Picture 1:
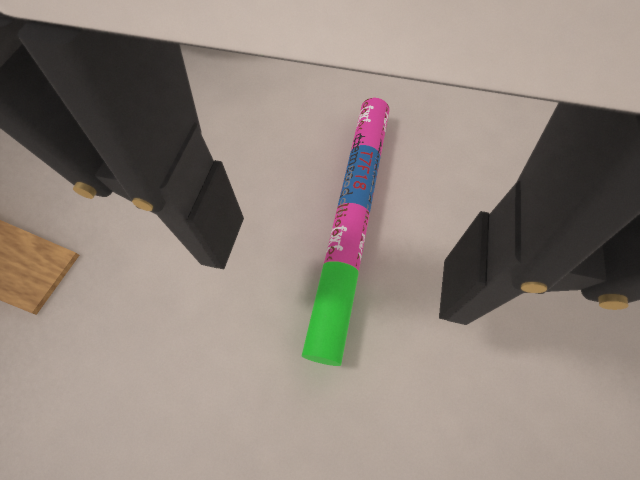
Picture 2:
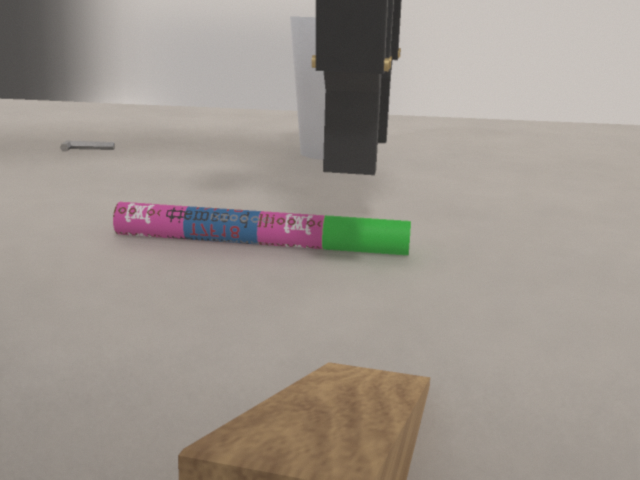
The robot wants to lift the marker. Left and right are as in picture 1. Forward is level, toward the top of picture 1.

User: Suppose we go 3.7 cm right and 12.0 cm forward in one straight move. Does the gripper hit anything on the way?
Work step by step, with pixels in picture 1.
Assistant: Path of the gripper's tip: (334, 265) to (406, 35)
Height above the table: 4.6 cm to 4.6 cm
Nothing is in the way.
Answer: No.
